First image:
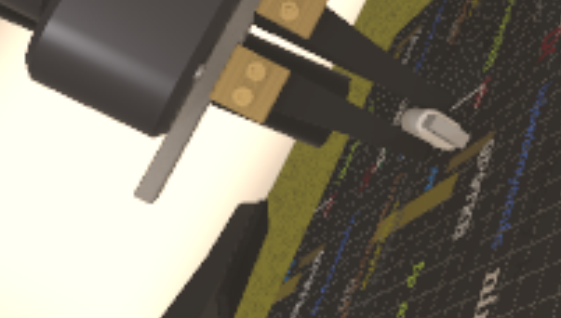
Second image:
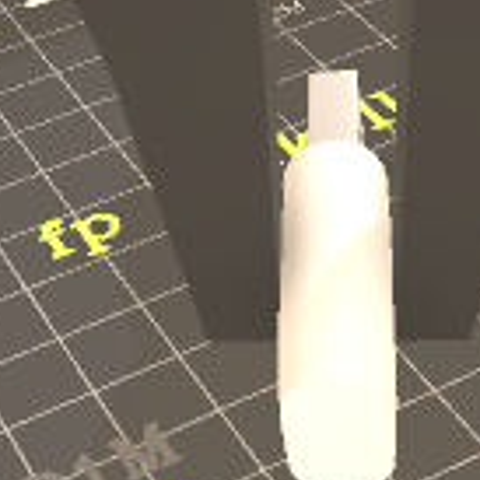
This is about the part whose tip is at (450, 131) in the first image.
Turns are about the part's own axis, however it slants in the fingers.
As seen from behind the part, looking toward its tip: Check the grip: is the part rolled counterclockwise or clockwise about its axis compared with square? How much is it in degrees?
Counterclockwise, 5°
